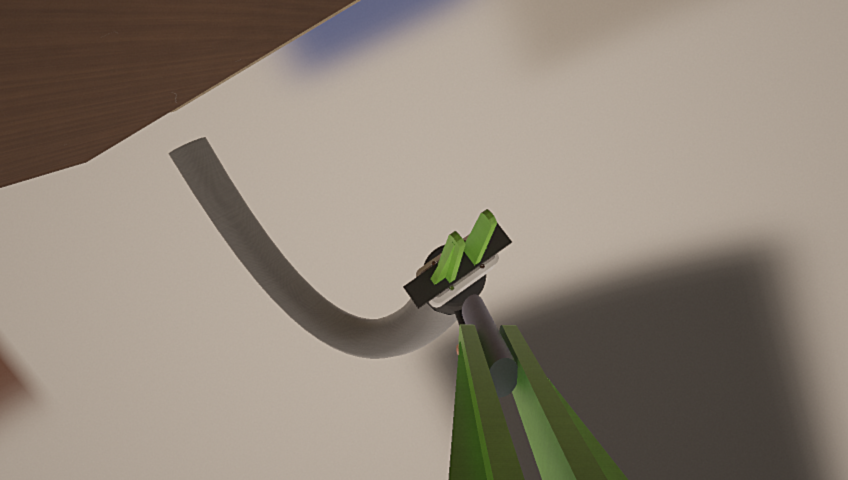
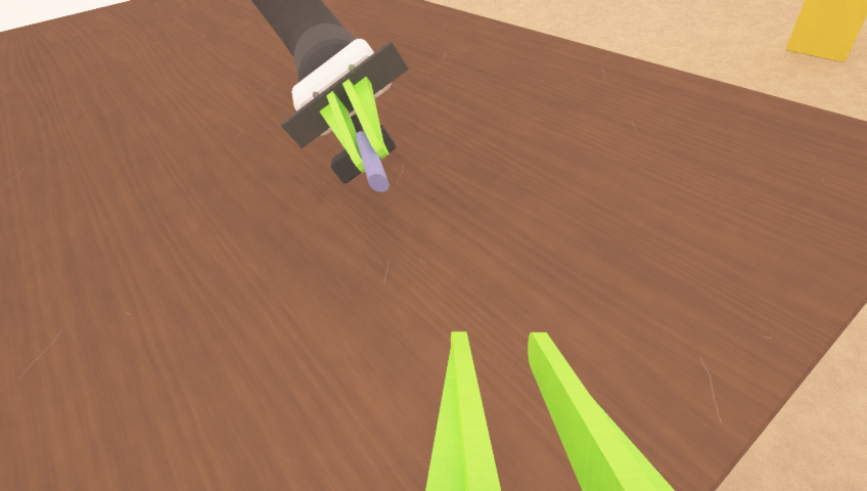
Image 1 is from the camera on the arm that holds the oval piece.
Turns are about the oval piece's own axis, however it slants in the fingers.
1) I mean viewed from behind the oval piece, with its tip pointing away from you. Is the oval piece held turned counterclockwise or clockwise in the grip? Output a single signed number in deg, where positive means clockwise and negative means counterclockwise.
13
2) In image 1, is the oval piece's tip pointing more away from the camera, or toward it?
Away
